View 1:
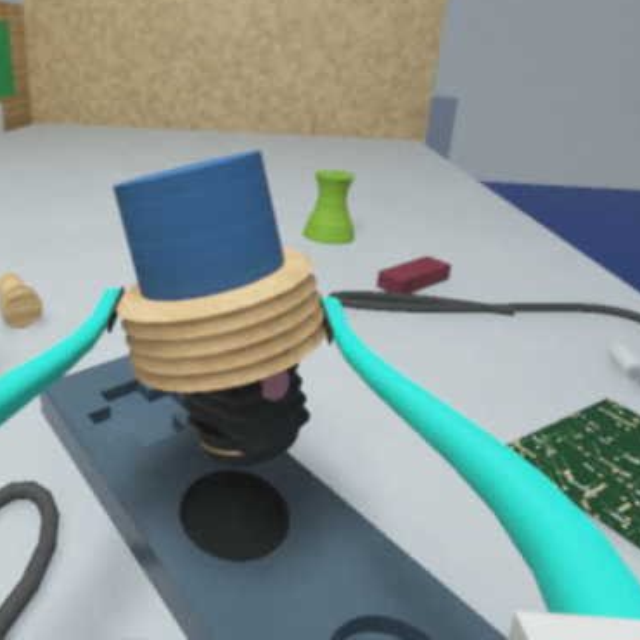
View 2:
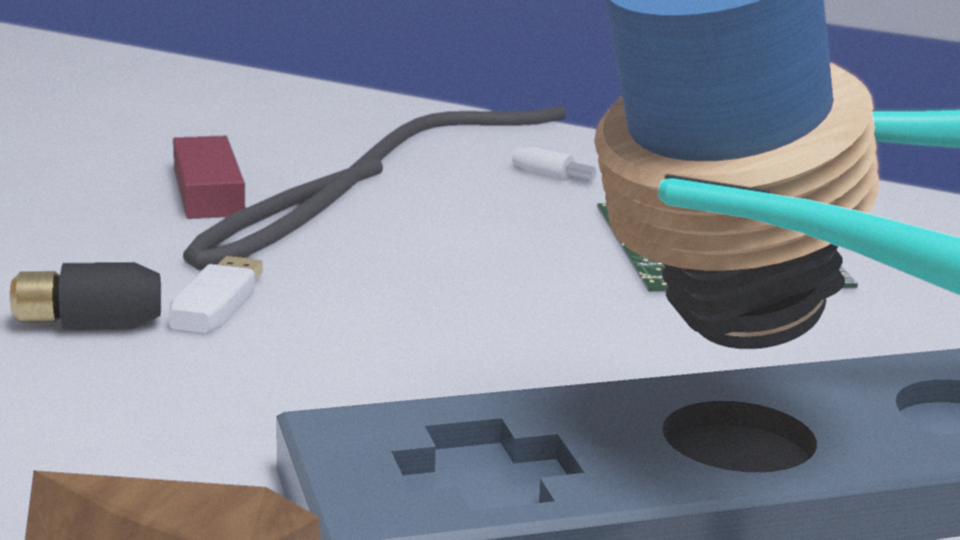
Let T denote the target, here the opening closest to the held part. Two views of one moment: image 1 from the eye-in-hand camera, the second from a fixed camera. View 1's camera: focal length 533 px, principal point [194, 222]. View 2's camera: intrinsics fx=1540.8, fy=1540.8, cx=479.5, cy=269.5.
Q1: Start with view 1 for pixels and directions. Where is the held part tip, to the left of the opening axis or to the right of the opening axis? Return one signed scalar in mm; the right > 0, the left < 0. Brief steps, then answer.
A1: Tip at [250, 435], opening at [234, 511]
Gap along the axis ≈ 30.1 mm
Pushed straight in, it lands at [245, 512]
Its miss has a component of 11.5 px to the right
Scale that way ≈ 3.13 px/mm
Offset = 11.5 / 3.13 = 3.7 mm
Answer: 3.7

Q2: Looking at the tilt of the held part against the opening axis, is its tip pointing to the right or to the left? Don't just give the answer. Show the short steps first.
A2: Tip at [250, 435]
50 mm back along its center line: [213, 280]
If it were straight, that would be at [260, 285]
The difference has a component of 48.2 px to the left
At about 3.54 px/mm, that's 48.2 / 3.54 = 13.6 mm
Its back end leans asin(13.6 / 50) = 16° that way, so its tip points to the right
Answer: right

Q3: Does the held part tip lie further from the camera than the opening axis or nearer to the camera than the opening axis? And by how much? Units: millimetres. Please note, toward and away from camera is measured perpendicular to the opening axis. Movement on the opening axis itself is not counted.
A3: 0.0 mm

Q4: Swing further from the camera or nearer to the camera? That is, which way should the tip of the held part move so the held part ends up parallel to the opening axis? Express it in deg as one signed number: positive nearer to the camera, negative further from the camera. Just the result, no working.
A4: -8
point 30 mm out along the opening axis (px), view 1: [238, 434]
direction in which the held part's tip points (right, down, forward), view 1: [0.23, 0.96, 0.14]
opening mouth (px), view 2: [739, 435]
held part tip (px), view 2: [757, 310]
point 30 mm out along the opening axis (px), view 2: [752, 315]
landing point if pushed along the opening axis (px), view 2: [744, 428]
